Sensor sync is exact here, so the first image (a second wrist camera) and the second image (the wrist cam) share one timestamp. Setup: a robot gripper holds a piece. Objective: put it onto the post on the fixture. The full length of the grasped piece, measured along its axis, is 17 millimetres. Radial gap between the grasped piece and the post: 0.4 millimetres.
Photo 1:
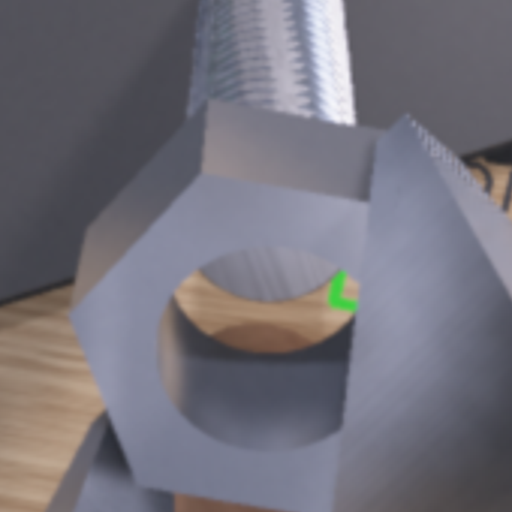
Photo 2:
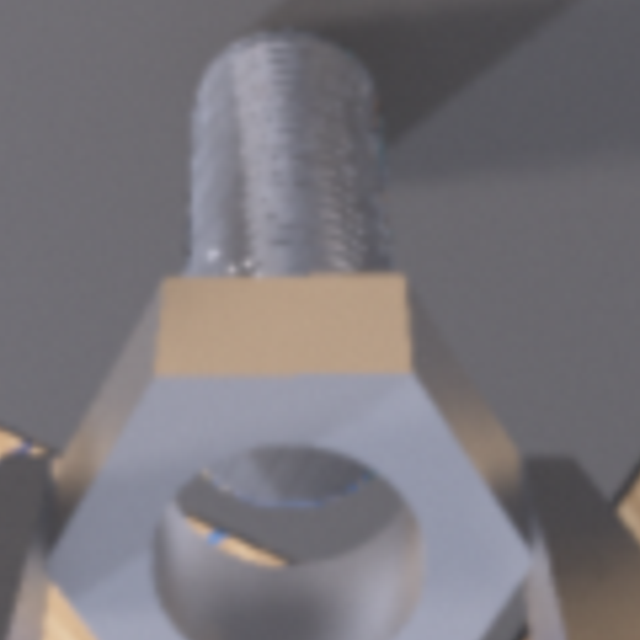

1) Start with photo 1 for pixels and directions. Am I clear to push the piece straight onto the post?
Yes. It's lined up and straight, so guide it straight on.
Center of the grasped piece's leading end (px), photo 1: (269, 259)
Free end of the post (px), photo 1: (269, 222)
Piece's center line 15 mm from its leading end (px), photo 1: (269, 339)
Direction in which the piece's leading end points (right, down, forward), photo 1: [0.00, -0.24, 0.97]
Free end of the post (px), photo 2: (289, 411)
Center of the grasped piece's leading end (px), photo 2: (289, 456)
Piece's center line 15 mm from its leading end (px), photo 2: (289, 551)
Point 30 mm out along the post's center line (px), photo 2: (289, 602)
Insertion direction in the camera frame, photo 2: [-0.04, -0.53, 0.85]
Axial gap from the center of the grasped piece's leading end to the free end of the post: 7.9 mm
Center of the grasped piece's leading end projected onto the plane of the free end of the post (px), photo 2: (289, 410)
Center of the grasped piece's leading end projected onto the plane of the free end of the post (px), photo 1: (269, 223)

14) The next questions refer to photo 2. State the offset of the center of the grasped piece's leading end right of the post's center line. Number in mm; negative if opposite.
0.0

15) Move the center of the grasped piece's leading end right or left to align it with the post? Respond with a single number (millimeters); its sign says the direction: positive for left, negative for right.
0.0
